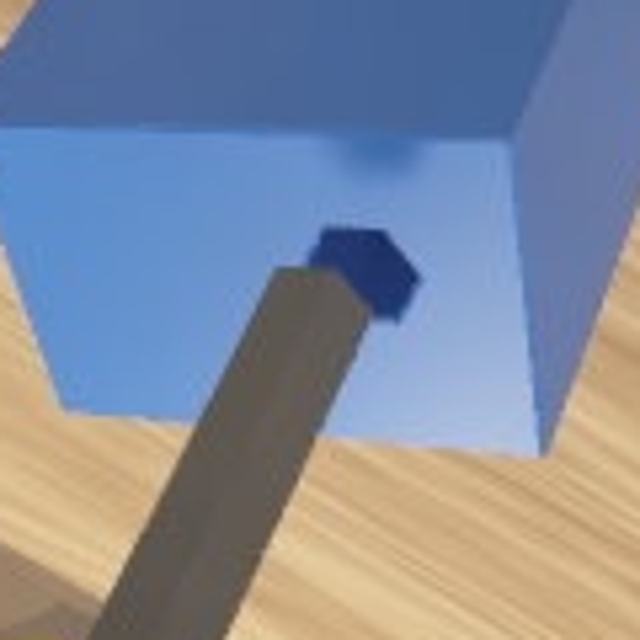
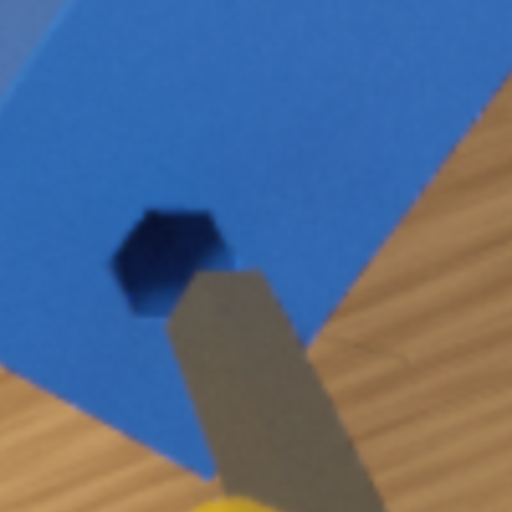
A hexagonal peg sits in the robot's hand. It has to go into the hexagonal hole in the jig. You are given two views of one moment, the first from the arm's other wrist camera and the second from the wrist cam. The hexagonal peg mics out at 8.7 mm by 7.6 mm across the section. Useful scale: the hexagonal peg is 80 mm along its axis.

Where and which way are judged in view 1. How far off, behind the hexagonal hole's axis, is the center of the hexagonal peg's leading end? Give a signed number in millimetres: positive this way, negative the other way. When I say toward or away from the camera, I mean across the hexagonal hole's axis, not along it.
-2.4
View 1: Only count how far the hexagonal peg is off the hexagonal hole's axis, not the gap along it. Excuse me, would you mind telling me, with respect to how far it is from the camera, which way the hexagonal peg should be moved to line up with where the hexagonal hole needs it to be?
Farther from the camera
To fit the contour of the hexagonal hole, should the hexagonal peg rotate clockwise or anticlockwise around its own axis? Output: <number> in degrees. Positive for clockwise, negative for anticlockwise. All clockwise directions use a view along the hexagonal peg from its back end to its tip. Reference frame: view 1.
4
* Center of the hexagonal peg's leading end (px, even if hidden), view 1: (319, 306)
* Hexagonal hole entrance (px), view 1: (360, 275)
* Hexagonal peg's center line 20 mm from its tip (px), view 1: (223, 505)
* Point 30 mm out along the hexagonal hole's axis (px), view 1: (222, 566)
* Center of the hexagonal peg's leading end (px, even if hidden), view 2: (226, 320)
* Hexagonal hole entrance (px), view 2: (173, 266)
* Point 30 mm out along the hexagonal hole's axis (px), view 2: (246, 444)
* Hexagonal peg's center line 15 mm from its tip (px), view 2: (264, 408)
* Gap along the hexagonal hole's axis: 7.2 mm
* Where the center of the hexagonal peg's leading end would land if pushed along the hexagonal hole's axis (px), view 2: (210, 283)
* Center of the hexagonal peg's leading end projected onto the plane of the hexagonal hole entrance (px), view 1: (350, 242)
